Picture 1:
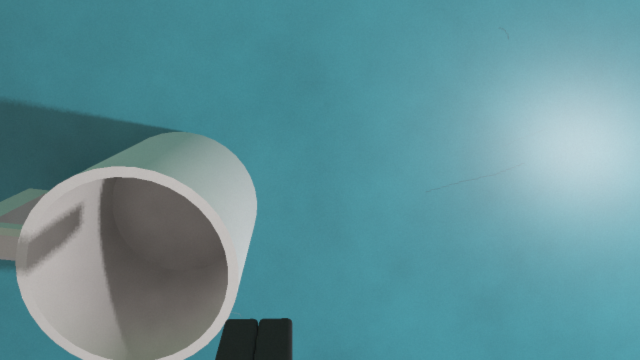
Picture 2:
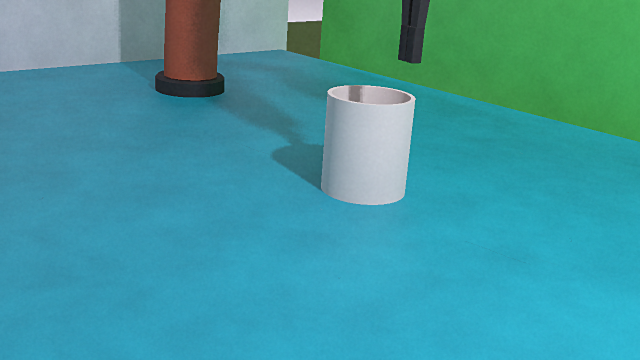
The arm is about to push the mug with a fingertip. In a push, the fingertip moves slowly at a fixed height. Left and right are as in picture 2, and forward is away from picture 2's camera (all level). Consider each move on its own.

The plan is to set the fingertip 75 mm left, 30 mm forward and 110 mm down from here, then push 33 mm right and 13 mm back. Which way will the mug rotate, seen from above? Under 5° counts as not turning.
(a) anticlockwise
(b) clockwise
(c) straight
a

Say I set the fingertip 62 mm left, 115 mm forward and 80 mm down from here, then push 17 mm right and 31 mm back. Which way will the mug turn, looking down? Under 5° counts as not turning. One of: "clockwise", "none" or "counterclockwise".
none

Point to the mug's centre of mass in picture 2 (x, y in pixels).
[362, 147]
